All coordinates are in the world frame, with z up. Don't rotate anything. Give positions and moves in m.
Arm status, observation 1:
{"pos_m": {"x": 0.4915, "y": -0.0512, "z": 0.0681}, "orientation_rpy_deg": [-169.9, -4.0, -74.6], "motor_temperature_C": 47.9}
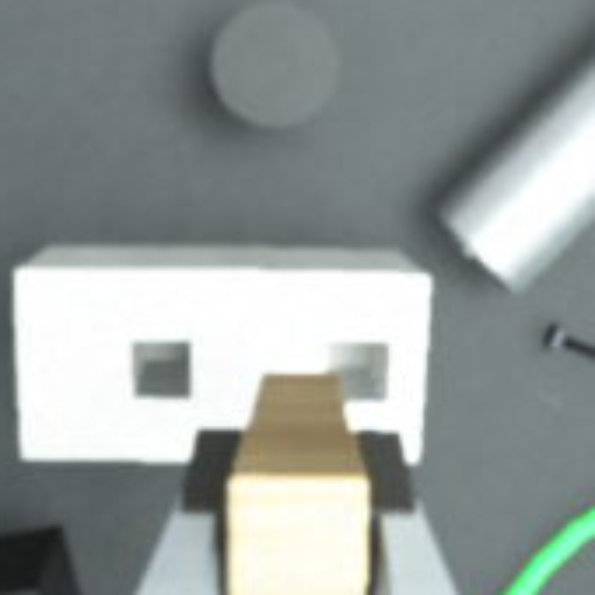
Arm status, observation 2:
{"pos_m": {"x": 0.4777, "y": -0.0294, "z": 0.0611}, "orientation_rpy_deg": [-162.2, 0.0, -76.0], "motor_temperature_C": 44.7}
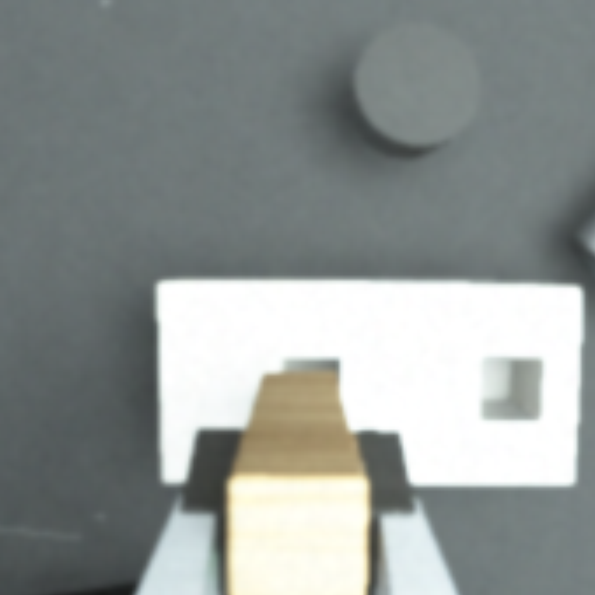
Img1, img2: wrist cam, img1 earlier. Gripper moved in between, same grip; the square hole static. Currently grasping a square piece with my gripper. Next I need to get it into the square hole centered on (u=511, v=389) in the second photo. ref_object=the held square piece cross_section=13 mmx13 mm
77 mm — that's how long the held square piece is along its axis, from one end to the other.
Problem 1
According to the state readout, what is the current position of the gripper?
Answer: {"x": 0.4777, "y": -0.0294, "z": 0.0611}

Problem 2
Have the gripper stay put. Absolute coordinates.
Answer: {"x": 0.4777, "y": -0.0294, "z": 0.0611}

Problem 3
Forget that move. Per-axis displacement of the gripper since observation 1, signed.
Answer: {"x": -0.0138, "y": 0.0218, "z": -0.0070}
